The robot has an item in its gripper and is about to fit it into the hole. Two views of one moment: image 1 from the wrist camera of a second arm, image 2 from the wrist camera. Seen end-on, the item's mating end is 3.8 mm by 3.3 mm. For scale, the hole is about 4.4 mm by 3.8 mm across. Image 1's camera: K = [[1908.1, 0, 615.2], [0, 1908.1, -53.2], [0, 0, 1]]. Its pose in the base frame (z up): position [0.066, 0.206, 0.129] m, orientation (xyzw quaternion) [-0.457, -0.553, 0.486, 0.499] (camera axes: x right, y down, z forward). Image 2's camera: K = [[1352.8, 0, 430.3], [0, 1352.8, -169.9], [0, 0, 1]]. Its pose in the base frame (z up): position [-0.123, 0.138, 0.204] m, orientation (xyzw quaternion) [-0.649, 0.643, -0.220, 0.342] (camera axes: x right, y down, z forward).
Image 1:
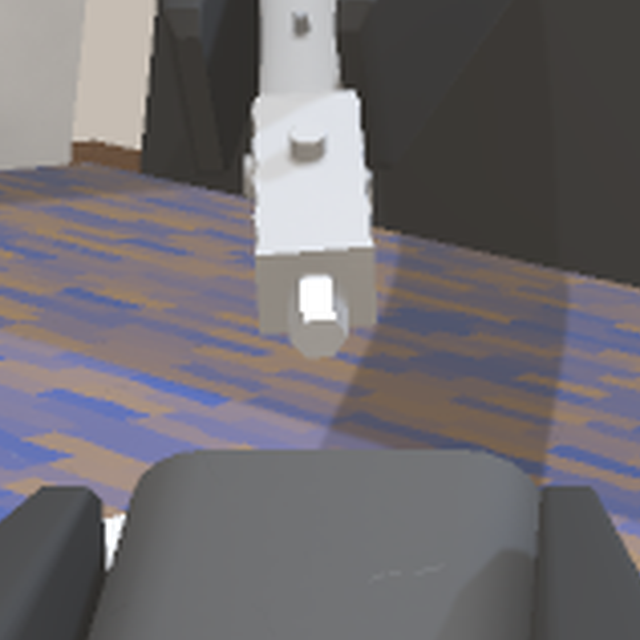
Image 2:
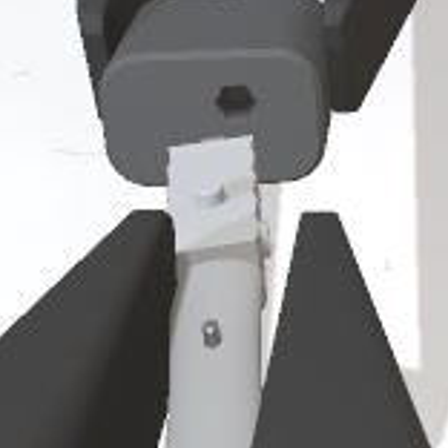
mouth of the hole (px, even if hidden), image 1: (293, 517)
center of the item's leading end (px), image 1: (319, 338)
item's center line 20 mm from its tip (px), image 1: (308, 149)
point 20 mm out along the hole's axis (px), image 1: (338, 294)
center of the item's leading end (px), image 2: (215, 152)
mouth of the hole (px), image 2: (236, 103)
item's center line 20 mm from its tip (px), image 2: (215, 263)
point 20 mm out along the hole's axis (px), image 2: (202, 206)
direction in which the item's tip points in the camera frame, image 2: [-0.15, -0.22, 0.96]
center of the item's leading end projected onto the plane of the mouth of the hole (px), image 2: (236, 87)
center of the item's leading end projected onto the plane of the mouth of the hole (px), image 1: (287, 494)
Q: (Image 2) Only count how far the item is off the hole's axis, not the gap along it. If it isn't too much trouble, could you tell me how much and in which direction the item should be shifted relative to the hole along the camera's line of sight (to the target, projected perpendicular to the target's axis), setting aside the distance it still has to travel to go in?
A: 2 mm away from the camera
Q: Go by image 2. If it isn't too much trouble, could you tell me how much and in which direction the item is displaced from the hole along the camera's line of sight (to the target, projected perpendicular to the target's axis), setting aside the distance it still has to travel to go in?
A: 2 mm toward the camera
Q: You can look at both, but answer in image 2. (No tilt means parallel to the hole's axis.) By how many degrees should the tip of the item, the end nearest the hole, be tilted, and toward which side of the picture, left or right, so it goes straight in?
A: 8° to the right
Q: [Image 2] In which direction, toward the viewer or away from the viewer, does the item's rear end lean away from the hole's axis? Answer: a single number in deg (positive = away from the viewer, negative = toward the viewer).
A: -6
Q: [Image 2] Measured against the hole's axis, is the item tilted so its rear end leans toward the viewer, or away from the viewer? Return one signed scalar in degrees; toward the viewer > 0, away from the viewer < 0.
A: 6
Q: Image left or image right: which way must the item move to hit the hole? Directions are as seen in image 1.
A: Image right
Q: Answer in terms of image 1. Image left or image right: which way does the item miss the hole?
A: Image left
